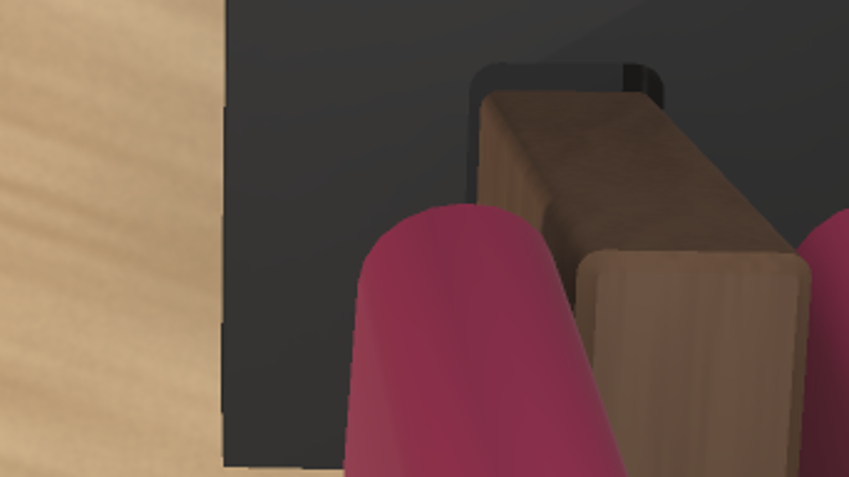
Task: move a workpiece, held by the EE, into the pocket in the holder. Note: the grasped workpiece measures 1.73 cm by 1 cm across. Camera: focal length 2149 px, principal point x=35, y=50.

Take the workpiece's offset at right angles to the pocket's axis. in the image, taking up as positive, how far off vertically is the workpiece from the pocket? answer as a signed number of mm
-0.8 mm
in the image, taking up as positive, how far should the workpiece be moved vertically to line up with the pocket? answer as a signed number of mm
+0.8 mm
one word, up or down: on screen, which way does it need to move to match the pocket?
up
